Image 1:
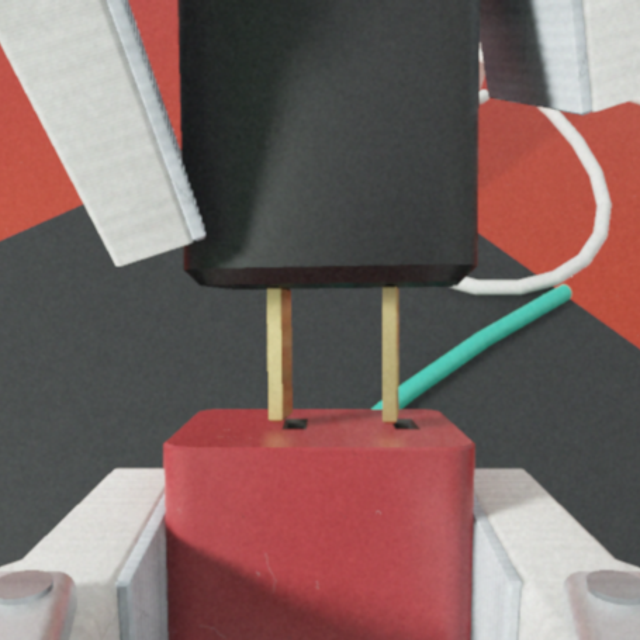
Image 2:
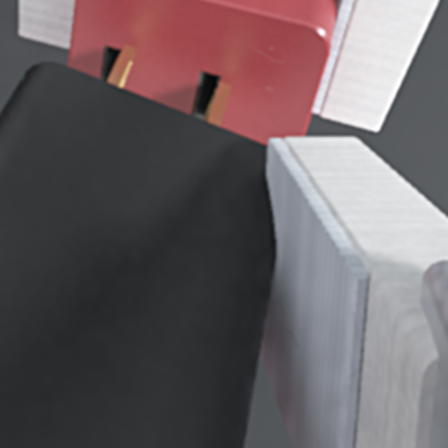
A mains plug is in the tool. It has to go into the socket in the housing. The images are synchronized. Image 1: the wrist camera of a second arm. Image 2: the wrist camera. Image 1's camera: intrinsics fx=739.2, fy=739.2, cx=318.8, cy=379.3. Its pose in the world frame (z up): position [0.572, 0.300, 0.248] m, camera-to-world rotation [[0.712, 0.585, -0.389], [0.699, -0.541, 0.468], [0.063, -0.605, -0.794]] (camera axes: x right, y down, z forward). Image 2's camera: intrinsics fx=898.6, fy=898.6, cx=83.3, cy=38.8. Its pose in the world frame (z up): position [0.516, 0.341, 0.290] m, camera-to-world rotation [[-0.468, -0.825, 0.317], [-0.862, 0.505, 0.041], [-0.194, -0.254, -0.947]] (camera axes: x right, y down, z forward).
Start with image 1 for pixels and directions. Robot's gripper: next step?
Turn the mains plug 9 degrees anticlockwise, as seen from its rear end. Move the mains plug 2 mm to the right and 1 mm away from the viewer. Then slide it straight in.
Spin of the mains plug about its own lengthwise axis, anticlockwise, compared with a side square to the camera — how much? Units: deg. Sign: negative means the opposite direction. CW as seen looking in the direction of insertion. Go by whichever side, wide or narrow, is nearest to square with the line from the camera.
-7
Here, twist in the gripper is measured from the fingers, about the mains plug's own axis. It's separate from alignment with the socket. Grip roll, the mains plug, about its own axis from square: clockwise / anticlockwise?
clockwise
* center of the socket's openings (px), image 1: (349, 423)
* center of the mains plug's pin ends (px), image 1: (335, 419)
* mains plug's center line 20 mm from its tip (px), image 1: (334, 243)
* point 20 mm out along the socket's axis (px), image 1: (350, 250)
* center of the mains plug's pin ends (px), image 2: (171, 81)
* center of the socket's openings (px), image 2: (158, 83)
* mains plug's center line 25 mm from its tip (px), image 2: (119, 216)
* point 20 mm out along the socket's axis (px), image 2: (115, 183)
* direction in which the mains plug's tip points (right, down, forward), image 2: [0.30, -0.53, 0.79]
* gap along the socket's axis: 1 mm
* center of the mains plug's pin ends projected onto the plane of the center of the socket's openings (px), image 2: (172, 78)
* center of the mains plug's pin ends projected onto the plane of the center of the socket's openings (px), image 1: (335, 425)
